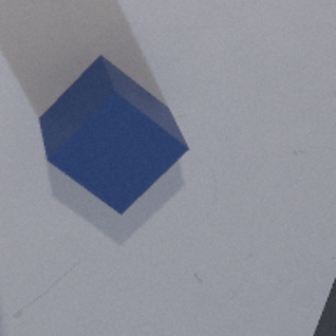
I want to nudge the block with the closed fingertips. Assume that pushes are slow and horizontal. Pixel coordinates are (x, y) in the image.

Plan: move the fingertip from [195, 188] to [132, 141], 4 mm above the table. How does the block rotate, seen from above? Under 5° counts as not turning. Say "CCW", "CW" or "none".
none

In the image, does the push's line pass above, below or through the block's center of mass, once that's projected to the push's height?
Through it

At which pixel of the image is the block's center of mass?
[110, 133]

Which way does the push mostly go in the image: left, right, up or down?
left
